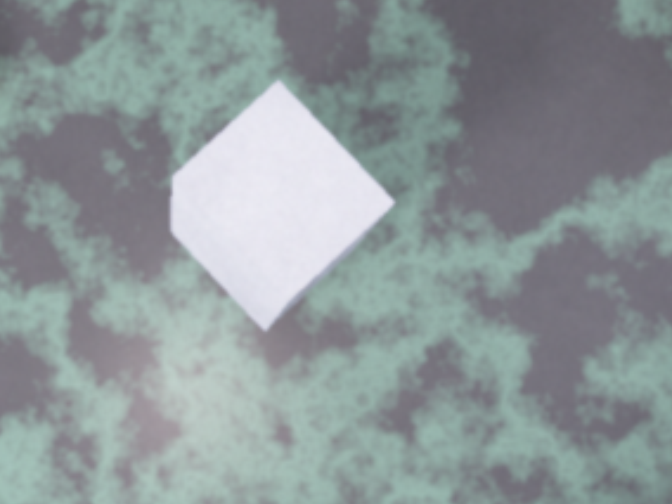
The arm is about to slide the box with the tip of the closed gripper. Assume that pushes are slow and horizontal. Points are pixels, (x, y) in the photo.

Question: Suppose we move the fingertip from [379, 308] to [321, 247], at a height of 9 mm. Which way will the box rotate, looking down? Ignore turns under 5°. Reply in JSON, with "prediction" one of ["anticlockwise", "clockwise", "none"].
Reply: {"prediction": "anticlockwise"}
